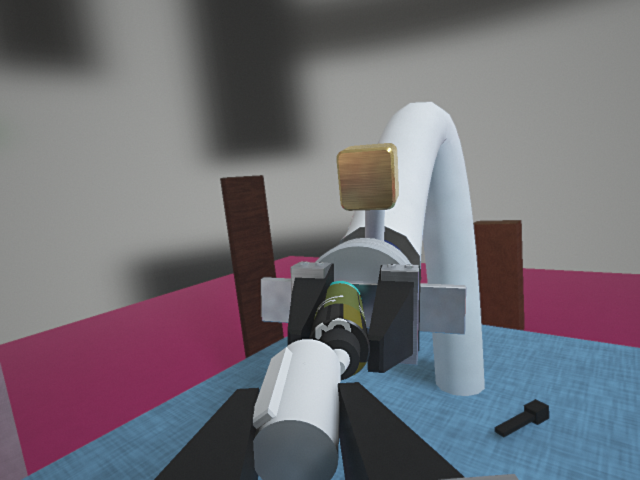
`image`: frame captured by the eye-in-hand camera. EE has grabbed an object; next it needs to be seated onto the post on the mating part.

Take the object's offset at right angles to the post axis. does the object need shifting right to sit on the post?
yes
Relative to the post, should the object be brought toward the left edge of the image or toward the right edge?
It should be brought toward the right edge.
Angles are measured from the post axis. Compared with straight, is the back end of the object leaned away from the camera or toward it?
Away from the camera
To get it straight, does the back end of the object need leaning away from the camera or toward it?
Toward the camera
